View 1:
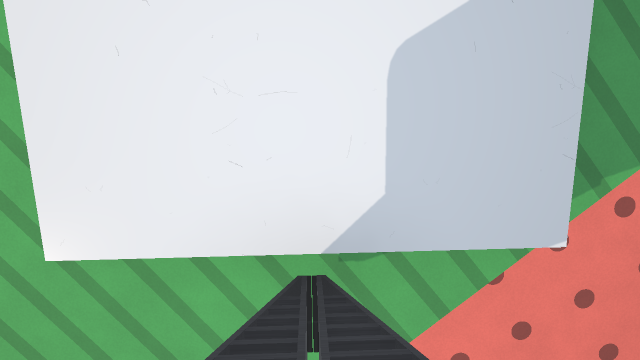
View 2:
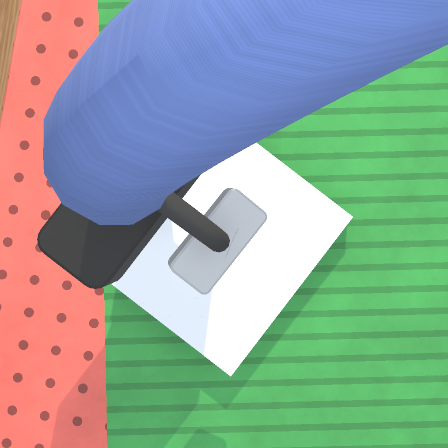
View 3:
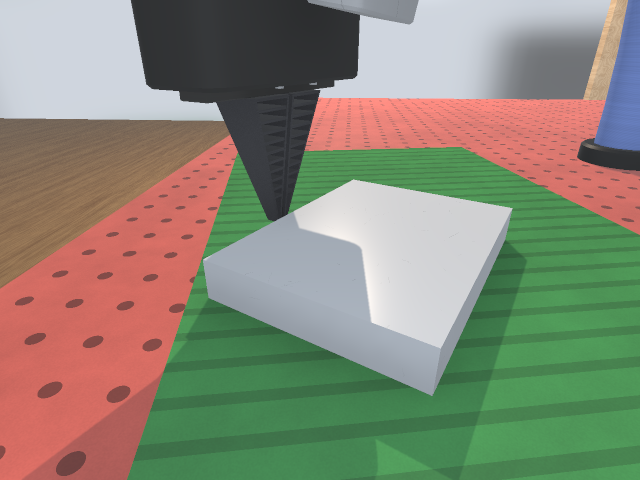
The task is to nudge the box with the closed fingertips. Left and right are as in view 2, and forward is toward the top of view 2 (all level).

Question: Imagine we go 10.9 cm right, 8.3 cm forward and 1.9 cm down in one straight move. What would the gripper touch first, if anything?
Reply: The box
